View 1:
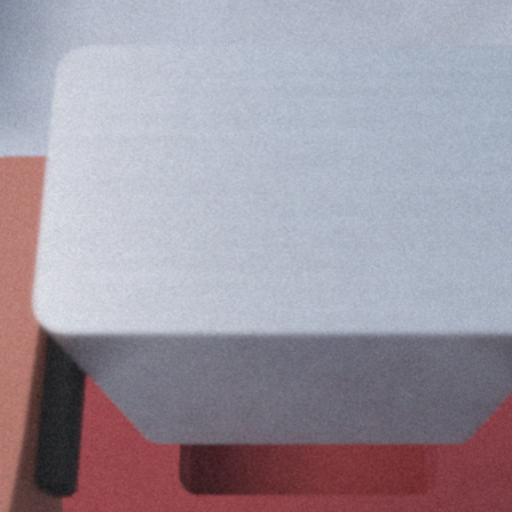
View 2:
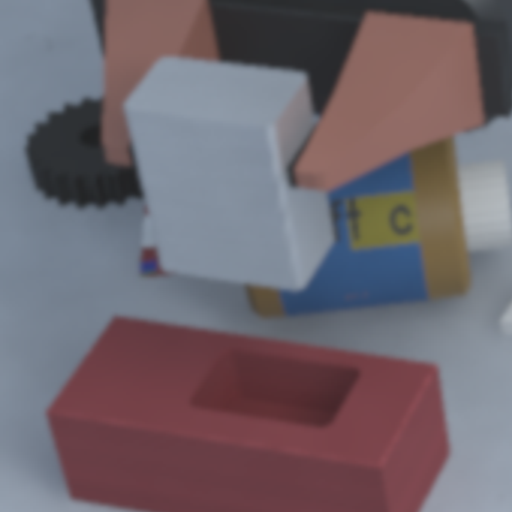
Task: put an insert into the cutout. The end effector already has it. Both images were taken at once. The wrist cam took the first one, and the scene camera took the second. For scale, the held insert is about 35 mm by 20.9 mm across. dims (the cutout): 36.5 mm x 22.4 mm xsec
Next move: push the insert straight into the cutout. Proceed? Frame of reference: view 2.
Yes. It's lined up and straight, so push it straight in.
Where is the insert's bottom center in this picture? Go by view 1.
(308, 345)
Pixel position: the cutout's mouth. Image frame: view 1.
(308, 415)
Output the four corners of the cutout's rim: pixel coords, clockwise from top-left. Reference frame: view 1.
(184, 339), (433, 339), (440, 495), (177, 495)
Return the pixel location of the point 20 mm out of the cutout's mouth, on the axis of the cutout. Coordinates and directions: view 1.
(309, 385)
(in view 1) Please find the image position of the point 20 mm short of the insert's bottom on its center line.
(308, 287)
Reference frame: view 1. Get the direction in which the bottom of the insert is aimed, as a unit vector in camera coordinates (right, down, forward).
[0.00, 0.35, 0.94]
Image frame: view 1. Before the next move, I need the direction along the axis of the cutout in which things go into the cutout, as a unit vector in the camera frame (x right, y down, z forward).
[0.00, 0.35, 0.94]
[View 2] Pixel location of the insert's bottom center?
(248, 253)
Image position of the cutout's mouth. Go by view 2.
(274, 387)
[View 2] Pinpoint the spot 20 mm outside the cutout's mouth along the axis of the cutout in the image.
(261, 320)
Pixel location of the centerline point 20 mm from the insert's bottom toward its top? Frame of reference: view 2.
(233, 179)
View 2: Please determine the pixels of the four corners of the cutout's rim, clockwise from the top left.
(223, 347), (364, 368), (328, 429), (185, 406)
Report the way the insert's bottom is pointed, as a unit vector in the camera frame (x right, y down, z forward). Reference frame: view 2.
[0.07, 0.73, 0.68]
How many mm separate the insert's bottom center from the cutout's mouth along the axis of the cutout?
39.4 mm
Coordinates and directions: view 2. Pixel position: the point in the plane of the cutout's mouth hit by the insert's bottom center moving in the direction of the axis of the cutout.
(275, 387)
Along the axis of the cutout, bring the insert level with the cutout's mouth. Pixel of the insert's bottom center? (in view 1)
(308, 415)
